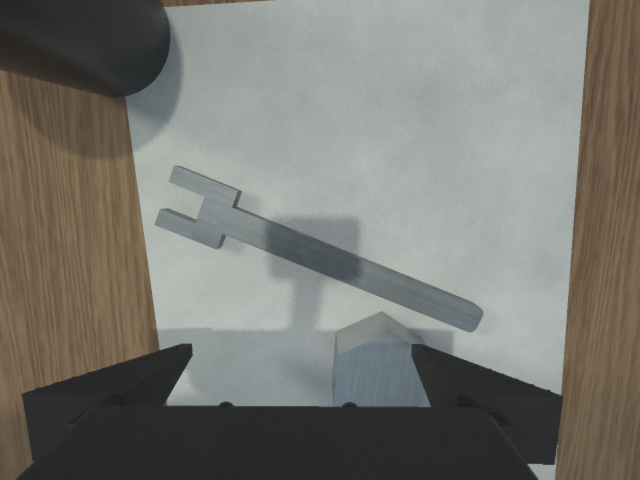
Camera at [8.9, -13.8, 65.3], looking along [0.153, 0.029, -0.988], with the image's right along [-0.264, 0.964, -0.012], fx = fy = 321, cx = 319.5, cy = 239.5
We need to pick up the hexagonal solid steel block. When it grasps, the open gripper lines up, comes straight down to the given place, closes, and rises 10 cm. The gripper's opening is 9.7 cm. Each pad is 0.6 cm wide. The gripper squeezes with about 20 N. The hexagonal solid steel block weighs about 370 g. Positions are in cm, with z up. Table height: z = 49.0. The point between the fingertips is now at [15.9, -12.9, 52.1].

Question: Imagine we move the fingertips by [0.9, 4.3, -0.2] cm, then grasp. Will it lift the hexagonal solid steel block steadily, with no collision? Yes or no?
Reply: No
